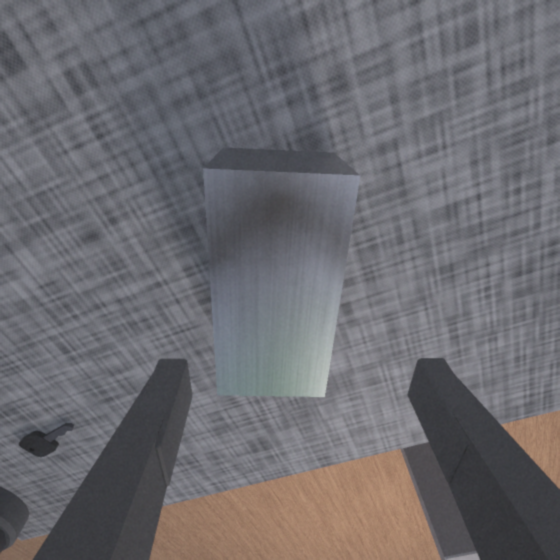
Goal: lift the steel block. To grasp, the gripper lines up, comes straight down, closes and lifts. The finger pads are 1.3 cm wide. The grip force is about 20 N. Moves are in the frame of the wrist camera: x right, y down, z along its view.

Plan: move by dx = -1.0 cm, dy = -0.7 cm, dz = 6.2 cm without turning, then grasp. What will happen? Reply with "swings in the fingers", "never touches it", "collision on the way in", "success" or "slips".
swings in the fingers

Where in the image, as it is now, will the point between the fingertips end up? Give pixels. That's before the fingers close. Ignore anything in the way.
(273, 325)

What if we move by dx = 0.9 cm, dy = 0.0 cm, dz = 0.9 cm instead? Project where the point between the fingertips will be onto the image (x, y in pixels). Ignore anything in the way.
(328, 369)

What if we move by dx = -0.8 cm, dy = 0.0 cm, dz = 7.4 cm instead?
(277, 336)
